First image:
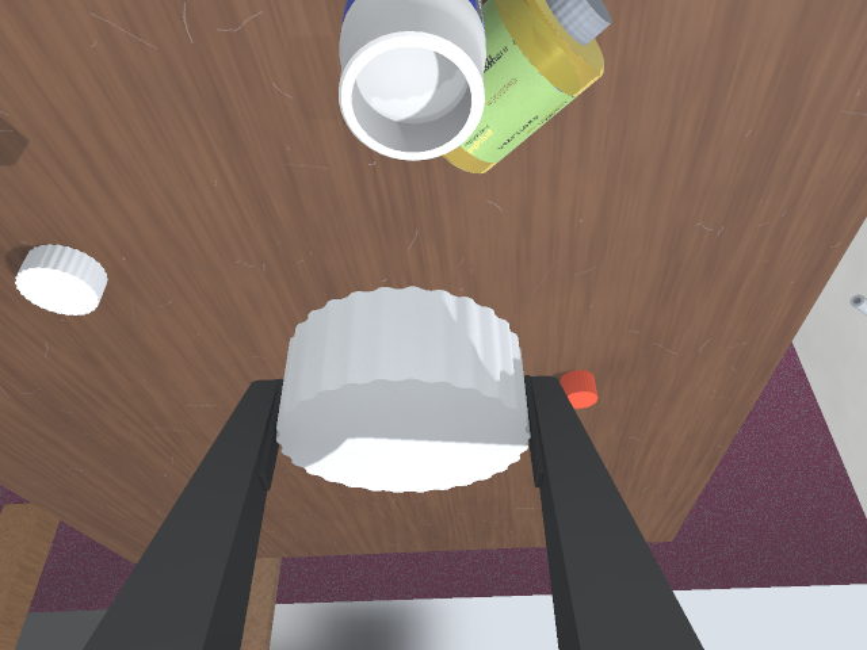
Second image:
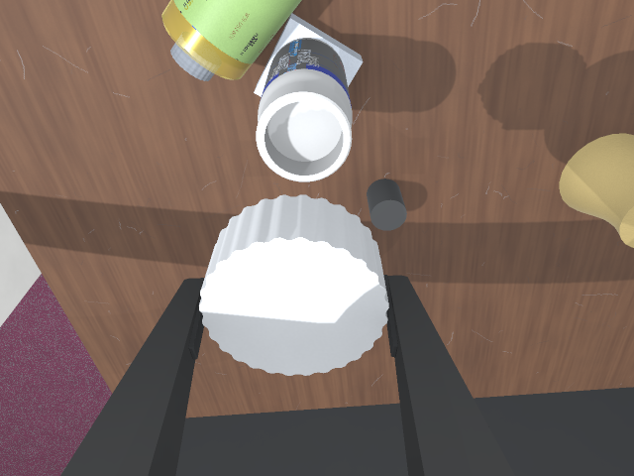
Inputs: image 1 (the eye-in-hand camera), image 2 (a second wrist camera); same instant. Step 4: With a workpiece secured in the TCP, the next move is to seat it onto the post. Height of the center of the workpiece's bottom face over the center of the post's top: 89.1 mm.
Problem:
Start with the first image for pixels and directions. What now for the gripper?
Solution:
It's lined up and straight, so push it straight on.
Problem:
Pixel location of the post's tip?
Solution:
(411, 103)
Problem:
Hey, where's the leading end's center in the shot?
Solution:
(405, 360)
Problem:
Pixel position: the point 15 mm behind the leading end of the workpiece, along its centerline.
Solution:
(404, 425)
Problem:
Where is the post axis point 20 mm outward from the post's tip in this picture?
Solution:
(410, 147)
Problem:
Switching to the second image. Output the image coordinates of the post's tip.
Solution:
(303, 140)
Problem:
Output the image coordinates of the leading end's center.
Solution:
(297, 267)
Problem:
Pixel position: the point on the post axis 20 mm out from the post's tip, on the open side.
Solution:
(302, 160)
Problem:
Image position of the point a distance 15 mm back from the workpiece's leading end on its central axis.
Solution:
(294, 303)
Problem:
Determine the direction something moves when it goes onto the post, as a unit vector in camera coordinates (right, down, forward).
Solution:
[0.00, -0.58, 0.82]
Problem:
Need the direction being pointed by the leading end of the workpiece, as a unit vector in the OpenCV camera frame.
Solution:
[0.00, -0.57, 0.82]
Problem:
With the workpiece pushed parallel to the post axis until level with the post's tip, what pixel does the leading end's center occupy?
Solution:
(303, 140)
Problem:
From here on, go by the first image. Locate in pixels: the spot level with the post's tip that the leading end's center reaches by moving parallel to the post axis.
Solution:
(411, 103)
